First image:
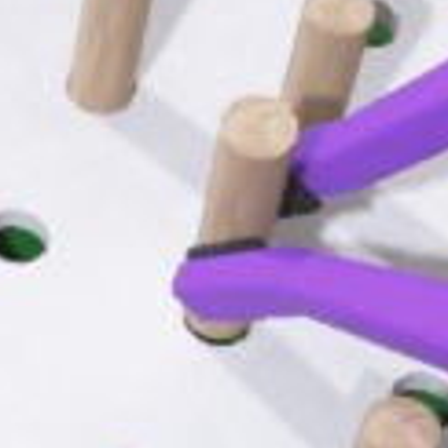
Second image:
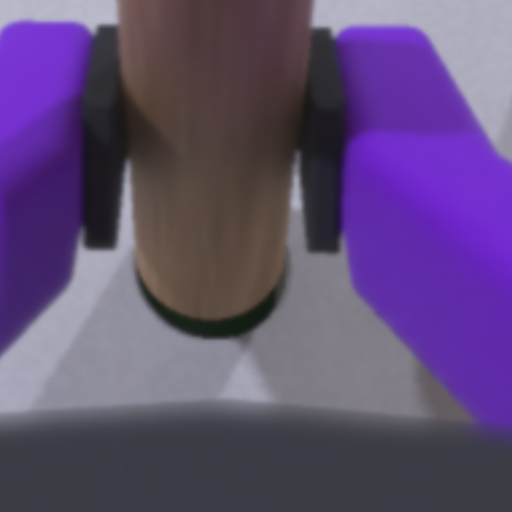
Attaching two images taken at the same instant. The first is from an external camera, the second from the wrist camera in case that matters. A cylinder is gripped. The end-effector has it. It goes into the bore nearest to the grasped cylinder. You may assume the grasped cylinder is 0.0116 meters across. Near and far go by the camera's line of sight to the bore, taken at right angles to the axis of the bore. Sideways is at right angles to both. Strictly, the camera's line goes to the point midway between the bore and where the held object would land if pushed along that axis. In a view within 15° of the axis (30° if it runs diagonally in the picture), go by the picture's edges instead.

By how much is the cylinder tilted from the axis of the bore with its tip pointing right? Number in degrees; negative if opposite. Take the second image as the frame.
7.0

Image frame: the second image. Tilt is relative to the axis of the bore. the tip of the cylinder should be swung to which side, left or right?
left

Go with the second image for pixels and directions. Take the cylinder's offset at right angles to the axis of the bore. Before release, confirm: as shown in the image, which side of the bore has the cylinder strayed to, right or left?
Left

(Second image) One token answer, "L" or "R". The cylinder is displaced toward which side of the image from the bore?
L

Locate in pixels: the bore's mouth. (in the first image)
[218, 316]

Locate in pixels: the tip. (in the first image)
[217, 307]

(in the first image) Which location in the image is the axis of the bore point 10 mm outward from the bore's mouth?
[227, 281]

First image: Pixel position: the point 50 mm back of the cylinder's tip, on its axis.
[252, 155]

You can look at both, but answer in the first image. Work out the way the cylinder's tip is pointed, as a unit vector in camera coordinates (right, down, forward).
[0.04, 0.49, 0.87]

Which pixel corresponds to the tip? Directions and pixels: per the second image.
[210, 246]

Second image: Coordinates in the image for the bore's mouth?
[212, 265]

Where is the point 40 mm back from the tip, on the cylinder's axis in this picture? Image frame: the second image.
[215, 14]

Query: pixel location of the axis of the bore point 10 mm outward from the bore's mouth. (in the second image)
[231, 219]

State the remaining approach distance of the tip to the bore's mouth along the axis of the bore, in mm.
3 mm

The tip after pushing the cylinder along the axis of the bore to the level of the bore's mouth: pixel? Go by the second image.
[204, 259]

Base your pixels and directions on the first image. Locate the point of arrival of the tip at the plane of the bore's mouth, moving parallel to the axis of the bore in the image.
[215, 318]
